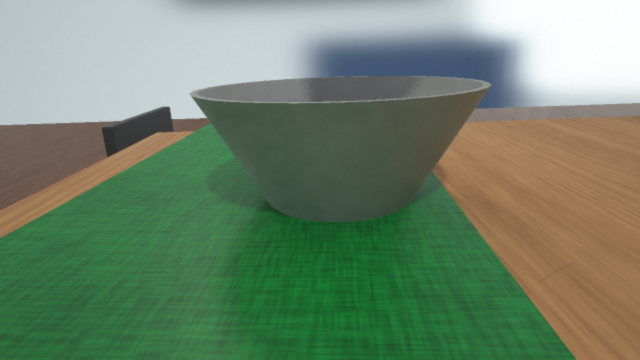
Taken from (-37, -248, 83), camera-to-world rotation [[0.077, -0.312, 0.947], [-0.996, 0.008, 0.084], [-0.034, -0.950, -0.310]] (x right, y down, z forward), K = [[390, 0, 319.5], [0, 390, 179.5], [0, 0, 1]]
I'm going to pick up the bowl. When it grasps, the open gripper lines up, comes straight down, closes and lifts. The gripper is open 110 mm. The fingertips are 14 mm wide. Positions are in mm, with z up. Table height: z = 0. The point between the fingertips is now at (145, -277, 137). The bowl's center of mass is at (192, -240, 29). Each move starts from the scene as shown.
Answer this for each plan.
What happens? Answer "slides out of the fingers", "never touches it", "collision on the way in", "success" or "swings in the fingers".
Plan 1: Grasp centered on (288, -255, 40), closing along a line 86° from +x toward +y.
never touches it
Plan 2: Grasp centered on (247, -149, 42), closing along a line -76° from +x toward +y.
collision on the way in
